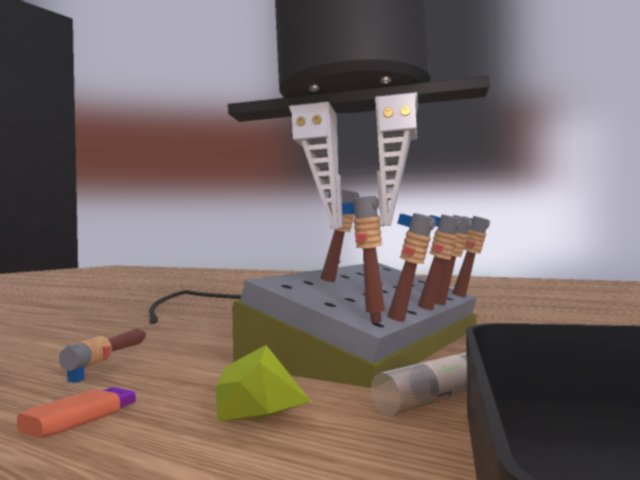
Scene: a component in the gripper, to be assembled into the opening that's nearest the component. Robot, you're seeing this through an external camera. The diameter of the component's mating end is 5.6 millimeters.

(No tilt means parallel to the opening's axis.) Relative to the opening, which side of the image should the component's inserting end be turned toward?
Left
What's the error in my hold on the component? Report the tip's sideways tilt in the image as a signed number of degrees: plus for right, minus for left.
20°
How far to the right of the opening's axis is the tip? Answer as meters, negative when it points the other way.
-0.0013
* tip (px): [376, 321]
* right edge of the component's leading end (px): [381, 321]
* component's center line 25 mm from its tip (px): [371, 273]
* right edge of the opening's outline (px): [384, 326]
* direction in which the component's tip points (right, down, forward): [0.10, 0.99, 0.11]
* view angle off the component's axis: 74°
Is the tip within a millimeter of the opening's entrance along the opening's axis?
yes
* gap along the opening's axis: 0.0010 m
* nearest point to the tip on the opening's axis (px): [378, 323]
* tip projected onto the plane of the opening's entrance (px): [375, 323]
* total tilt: 20°
